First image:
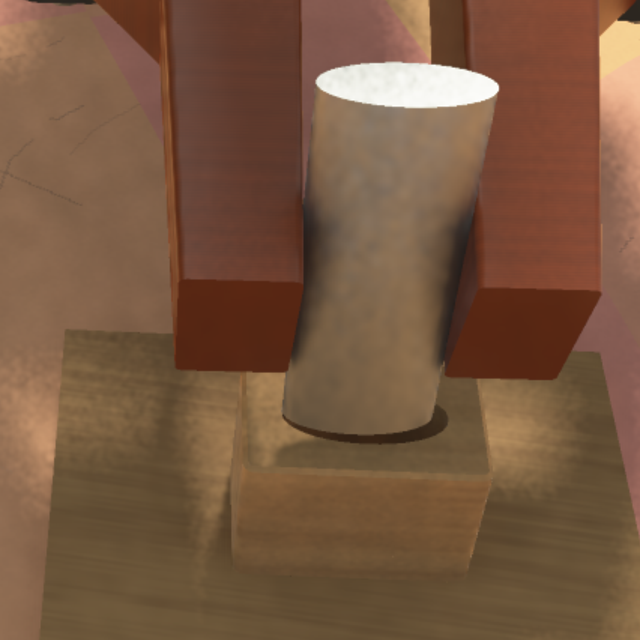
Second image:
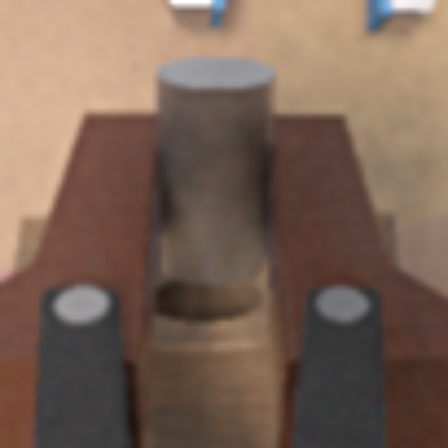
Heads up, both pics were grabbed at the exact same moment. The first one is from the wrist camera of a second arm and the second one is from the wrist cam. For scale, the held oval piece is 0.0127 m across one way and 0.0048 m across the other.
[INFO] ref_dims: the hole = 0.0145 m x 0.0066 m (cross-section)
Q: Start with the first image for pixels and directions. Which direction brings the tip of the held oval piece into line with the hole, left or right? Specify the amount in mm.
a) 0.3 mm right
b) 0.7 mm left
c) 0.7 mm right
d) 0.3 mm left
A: c

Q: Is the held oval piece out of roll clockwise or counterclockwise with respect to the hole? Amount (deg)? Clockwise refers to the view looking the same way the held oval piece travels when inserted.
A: 0°

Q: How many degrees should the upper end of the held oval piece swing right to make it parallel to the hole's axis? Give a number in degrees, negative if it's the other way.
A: 1

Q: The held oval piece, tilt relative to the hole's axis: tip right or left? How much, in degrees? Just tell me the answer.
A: 1° right

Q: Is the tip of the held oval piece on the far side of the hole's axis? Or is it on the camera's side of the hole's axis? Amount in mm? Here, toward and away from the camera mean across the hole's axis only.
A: 2.7 mm to the camera's side

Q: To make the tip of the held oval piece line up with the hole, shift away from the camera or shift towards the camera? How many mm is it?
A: 2.7 mm away

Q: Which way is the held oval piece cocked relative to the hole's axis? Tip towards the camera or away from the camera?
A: away

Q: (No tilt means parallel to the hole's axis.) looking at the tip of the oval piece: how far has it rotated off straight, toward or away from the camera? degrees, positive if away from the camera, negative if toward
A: +2°
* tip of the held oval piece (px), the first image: [357, 412]
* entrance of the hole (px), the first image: [365, 415]
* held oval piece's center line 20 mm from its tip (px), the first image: [383, 240]
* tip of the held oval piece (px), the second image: [213, 268]
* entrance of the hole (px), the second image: [204, 299]
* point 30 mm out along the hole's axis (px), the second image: [198, 147]
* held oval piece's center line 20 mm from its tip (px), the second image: [214, 164]
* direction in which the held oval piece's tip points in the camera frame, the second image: [-0.05, 0.73, 0.68]
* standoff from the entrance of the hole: 3.1 mm
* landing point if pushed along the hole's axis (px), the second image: [213, 281]
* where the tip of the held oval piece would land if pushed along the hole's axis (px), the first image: [352, 436]

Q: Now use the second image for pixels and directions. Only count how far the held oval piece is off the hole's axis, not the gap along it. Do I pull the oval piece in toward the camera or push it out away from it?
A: Pull it in toward the camera, 2.5 mm.

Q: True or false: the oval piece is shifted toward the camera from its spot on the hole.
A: False

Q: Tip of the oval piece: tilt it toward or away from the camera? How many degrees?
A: Away, 2°

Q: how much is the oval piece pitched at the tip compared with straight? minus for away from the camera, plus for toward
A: +2°
